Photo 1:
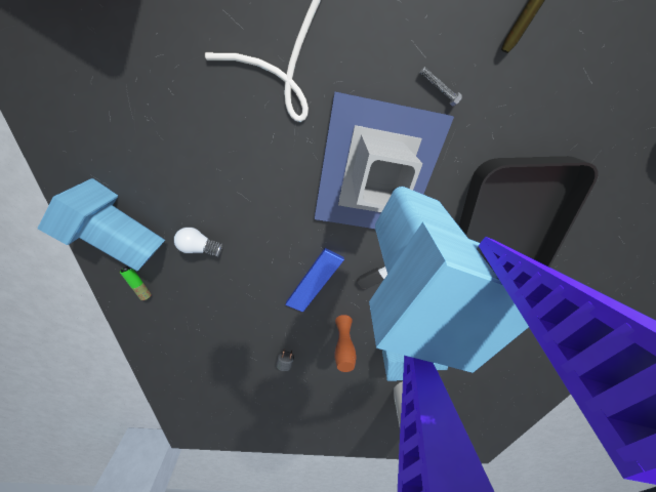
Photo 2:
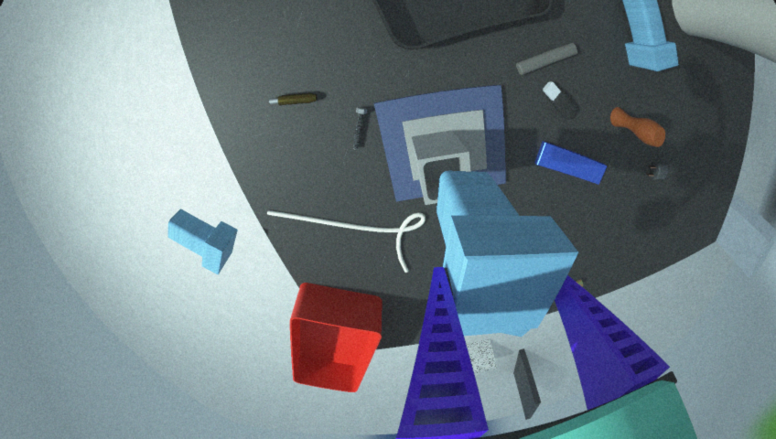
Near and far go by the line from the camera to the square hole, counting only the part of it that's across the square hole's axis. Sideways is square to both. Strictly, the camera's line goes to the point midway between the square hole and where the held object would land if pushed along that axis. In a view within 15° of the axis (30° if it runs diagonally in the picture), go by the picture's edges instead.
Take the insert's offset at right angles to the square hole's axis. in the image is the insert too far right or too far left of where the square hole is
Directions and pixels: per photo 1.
too far right
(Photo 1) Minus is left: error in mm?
2.2 mm
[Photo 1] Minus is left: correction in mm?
-2.2 mm
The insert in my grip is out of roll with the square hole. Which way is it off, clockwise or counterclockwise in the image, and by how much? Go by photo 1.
Clockwise, by 12°.
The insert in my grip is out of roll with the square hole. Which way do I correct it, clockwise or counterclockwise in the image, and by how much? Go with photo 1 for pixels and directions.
Counterclockwise, by 12°.
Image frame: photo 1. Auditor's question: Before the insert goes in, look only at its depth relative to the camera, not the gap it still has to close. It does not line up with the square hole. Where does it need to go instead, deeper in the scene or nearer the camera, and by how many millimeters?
Nearer the camera, 8.1 mm
